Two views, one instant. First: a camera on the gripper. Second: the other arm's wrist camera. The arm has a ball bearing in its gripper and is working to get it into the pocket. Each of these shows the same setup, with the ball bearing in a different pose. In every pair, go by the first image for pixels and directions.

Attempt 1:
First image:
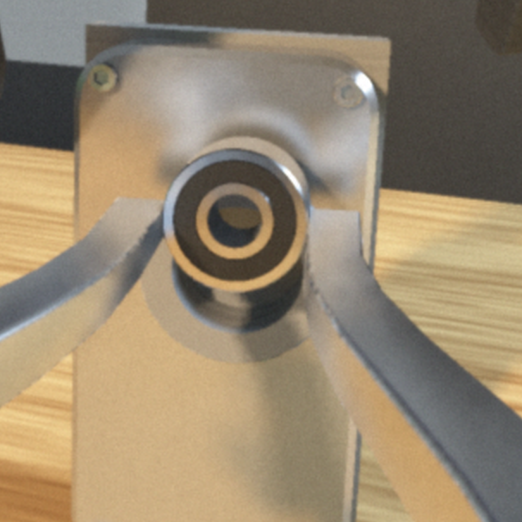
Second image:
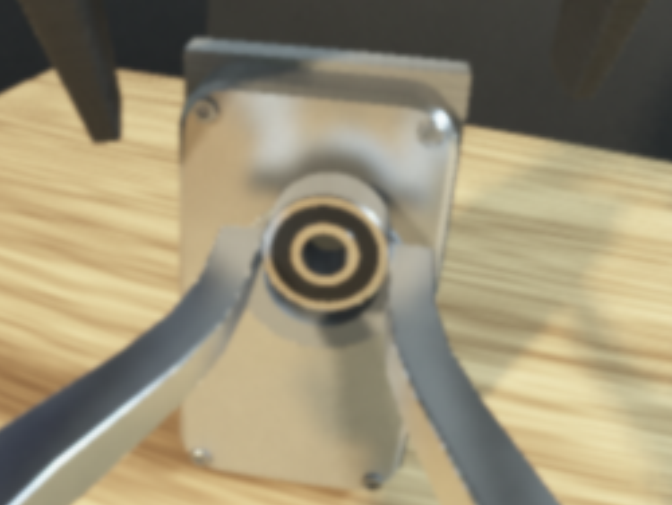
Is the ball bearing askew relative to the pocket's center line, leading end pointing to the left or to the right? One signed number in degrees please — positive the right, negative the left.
1
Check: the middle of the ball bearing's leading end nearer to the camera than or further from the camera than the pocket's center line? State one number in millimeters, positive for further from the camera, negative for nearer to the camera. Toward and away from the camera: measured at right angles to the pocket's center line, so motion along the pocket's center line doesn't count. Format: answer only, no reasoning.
-13.5
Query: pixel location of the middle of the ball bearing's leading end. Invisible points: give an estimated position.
[243, 203]
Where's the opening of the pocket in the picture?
[237, 271]

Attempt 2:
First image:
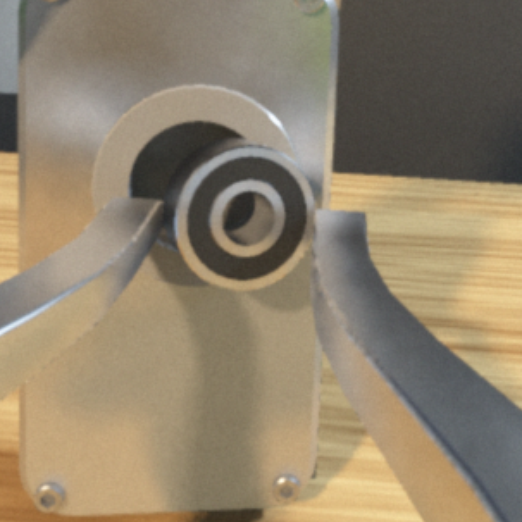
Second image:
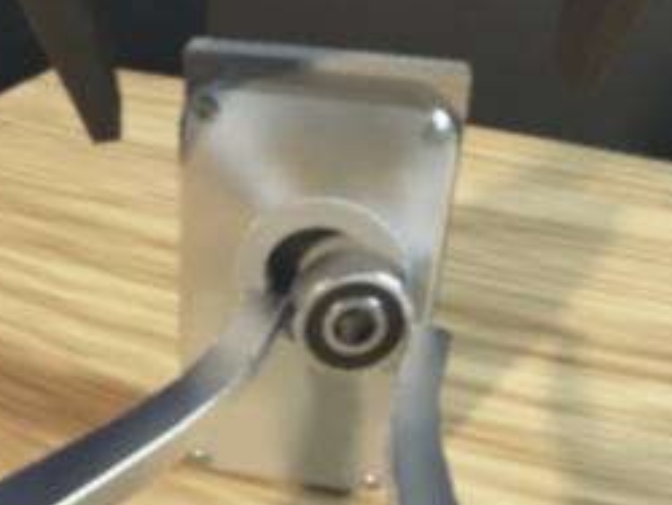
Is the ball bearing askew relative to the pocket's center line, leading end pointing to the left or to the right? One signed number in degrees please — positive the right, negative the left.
-14
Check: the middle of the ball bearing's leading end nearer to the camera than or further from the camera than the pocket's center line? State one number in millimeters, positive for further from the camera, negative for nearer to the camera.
1.9
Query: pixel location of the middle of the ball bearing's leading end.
[230, 205]
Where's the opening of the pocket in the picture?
[198, 188]

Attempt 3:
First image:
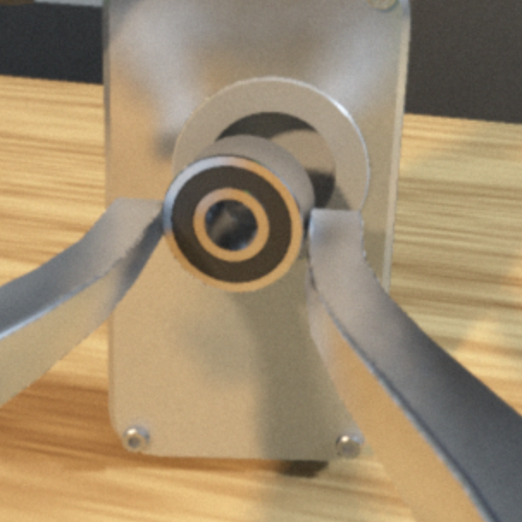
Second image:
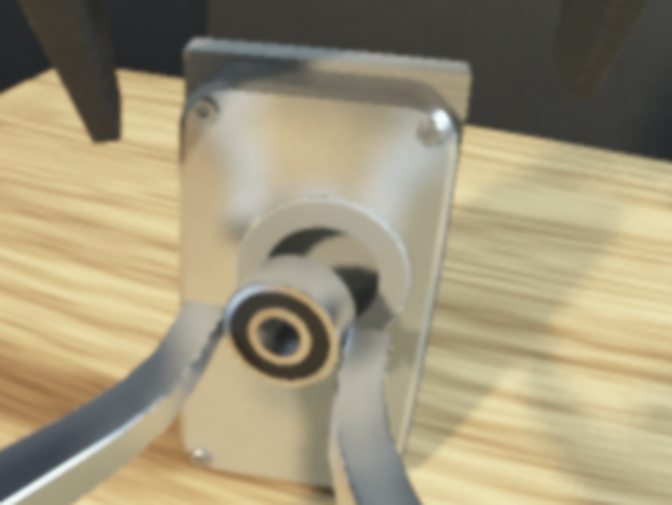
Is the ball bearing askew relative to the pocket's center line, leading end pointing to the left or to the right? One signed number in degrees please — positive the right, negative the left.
11
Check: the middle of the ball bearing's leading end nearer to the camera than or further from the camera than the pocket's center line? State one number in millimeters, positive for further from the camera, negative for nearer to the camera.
1.3
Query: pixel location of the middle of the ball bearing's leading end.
[247, 200]
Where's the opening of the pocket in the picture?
[270, 174]
